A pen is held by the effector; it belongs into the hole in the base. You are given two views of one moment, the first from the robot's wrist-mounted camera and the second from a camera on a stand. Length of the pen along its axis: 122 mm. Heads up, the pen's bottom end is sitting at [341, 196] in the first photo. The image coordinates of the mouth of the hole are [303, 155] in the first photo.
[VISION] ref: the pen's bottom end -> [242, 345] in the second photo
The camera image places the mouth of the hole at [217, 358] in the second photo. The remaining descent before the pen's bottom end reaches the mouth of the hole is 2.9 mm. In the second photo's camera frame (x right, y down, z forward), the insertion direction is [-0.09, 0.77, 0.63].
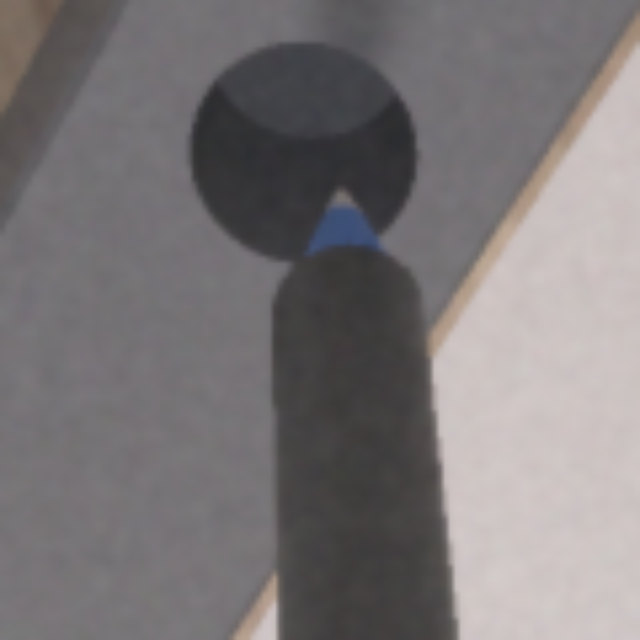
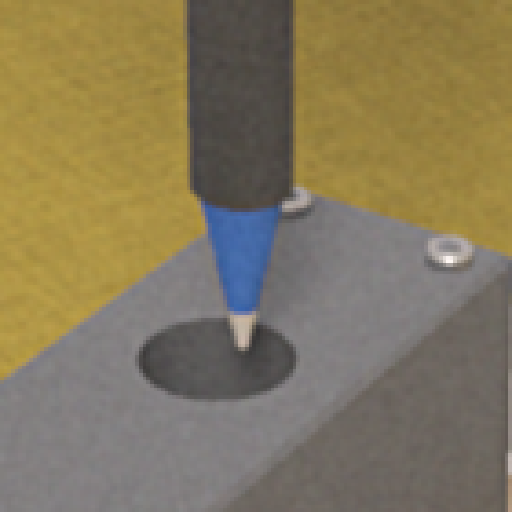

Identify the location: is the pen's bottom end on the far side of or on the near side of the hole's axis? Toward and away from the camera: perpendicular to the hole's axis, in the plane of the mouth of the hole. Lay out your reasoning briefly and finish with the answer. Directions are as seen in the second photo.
The second photo: leading end at [242, 345], hole at [217, 358]
The first photo: leading end at [341, 196], hole at [303, 155]
Let g be the gap along the axis, d the offset away from the second photo's camera, and s the offset to the right in the second photo
s ≈ 2.6 mm
In the second photo it looks 1.3 mm out along the axis: 0.85 g + 0.53 d = 1.3
In the first photo it looks 2.7 mm out along the axis: 0.36 g - 0.93 d - 0.13 s = 2.7
Solving: g = 2.9 mm, d = -2.2 mm
Answer: Near side
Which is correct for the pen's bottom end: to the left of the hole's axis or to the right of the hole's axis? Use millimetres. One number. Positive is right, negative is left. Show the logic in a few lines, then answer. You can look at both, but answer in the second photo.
Leading end at [242, 345], hole at [217, 358]
Gap along the axis ≈ 2.9 mm
Pushed straight in, it lands at [243, 369]
Its miss has a component of 25.4 px right
Scale that way ≈ 9.61 px/mm
Offset = 25.4 / 9.61 = 2.6 mm
Answer: 2.6
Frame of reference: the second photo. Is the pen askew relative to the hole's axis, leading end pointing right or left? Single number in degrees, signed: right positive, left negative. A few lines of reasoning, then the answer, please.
Leading end at [242, 345]
30 mm back along its center line: [240, 90]
If it were straight, that would be at [230, 84]
The difference has a component of 9.4 px right
At about 10.32 px/mm, that's 9.4 / 10.32 = 0.9 mm
Its tail end leans asin(0.9 / 30) = 2° that way, so its leading end points left
Answer: -2
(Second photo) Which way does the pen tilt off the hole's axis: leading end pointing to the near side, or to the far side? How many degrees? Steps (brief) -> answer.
Leading end at [242, 345]
30 mm back along its center line: [240, 90]
If it were straight, that would be at [230, 84]
The difference has a component of 5.8 px to the near side
At about 4.68 px/mm, that's 5.8 / 4.68 = 1.2 mm
Its tail end leans asin(1.2 / 30) = 2° that way, so its leading end points to the far side
Answer: Far side, 2°
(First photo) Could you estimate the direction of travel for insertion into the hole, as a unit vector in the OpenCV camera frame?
[-0.01, -0.60, 0.80]
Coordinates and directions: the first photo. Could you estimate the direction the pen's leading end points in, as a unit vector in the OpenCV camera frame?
[-0.05, -0.63, 0.77]
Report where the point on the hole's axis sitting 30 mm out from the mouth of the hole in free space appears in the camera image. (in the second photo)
[204, 100]
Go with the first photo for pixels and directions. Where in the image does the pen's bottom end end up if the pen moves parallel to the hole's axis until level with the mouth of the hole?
[342, 181]
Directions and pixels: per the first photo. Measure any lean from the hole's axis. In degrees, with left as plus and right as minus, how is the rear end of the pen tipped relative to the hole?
-2°
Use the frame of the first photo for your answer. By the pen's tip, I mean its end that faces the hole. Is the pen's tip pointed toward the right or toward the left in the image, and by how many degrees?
Toward the left, 2°
